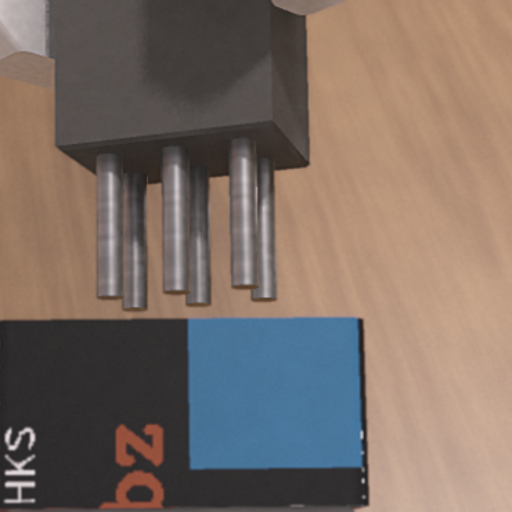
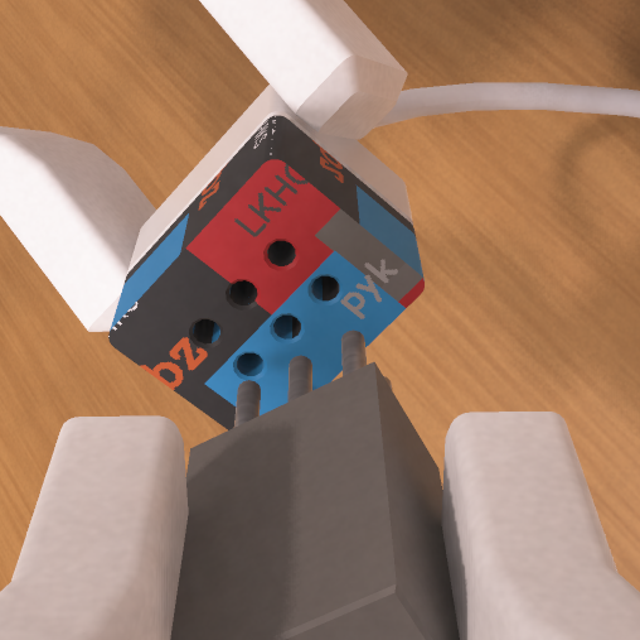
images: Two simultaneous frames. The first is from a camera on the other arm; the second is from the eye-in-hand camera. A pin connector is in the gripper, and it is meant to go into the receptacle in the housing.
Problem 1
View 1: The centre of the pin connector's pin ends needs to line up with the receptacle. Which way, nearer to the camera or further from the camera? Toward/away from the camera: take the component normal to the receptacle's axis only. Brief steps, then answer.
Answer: View 1: tip at (187, 298), receptacle at (175, 342)
View 2: tip at (314, 387), receptacle at (265, 311)
Let g be the gap along the axis, d the offset away from view 1's camera, and s the offset to the right in view 1
s ≈ 0.9 mm
In view 1 it looks 3.1 mm out along the axis: 0.99 g - 0.16 d = 3.1
In view 2 it looks 4.7 mm across the axis (right is positive): 0.78 d - 0.62 s = 4.7
Solving: g = 4.2 mm, d = 6.7 mm
Answer: nearer

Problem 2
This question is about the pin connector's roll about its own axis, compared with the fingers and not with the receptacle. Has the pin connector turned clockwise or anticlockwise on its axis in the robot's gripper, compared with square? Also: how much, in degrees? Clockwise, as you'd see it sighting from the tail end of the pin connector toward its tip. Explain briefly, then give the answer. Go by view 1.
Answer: Across its tip, its midline runs from (114, 304) to (264, 293)
Square in the fingers, that would run from (135, 310) to (244, 286)
So it's rolled about 28° anticlockwise
Answer: anticlockwise, 28°

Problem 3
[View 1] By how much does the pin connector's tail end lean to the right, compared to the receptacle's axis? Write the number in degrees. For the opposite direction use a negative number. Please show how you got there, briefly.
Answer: Tip at (187, 298)
20 mm back along its center line: (184, 37)
If it were straight, that would be at (184, 37)
The difference has a component of 0.0 px to the left
At about 13.31 px/mm, that's 0.0 / 13.31 = 0.0 mm
Its tail end leans asin(0.0 / 20) = 0° that way
Answer: 0

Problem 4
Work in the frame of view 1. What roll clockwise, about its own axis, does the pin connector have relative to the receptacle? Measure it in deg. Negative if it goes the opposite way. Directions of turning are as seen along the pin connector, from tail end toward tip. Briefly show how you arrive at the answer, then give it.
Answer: Across its tip, its midline runs from (114, 304) to (264, 293)
Matched to the receptacle, that would run from (108, 299) to (266, 298)
So it's rolled about 20° clockwise
Answer: 20

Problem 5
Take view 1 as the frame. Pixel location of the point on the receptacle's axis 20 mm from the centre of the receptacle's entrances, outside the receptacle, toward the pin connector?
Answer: (172, 59)

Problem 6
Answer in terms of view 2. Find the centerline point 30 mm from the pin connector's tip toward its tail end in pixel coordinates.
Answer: (317, 626)

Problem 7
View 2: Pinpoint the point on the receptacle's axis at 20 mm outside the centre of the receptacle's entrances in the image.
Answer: (257, 437)

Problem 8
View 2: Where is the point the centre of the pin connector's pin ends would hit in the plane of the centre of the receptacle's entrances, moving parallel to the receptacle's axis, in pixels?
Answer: (314, 363)

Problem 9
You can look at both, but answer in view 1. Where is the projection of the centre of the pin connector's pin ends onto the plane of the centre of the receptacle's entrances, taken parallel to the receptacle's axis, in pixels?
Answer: (188, 356)

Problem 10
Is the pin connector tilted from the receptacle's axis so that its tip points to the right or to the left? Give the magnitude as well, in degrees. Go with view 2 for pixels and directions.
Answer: 0°
